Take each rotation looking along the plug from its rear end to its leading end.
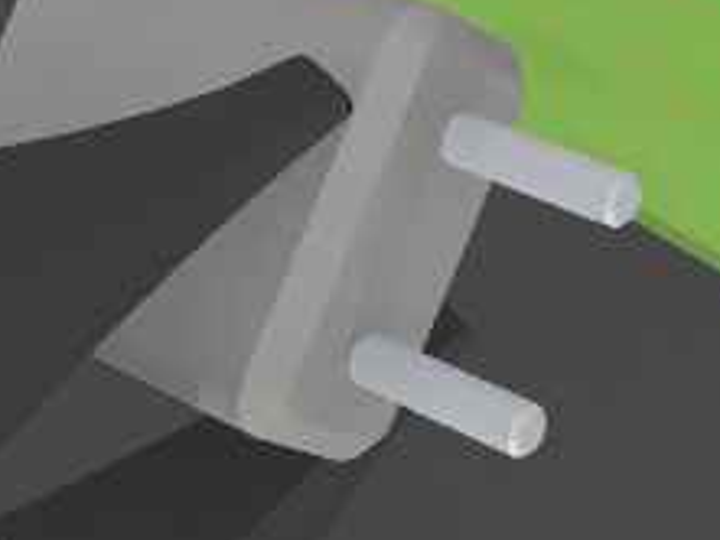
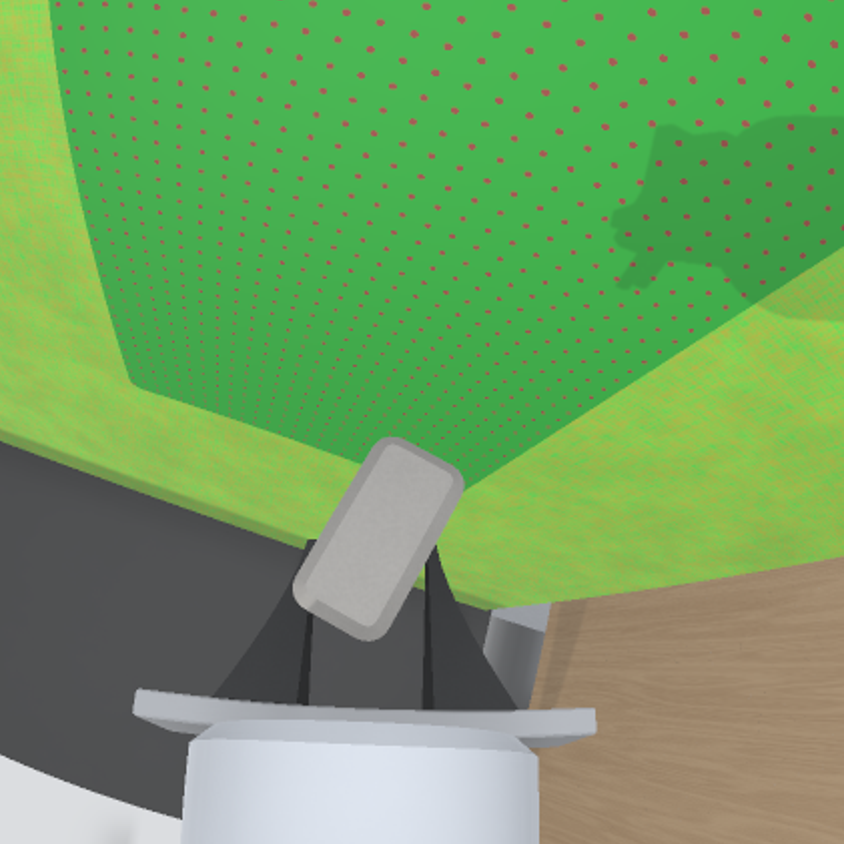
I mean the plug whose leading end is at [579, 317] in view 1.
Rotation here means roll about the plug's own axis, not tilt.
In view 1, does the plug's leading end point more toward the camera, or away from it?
Toward
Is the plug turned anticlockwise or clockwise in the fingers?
Clockwise
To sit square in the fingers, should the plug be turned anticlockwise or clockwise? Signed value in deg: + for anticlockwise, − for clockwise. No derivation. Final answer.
27
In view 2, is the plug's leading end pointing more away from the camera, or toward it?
Away
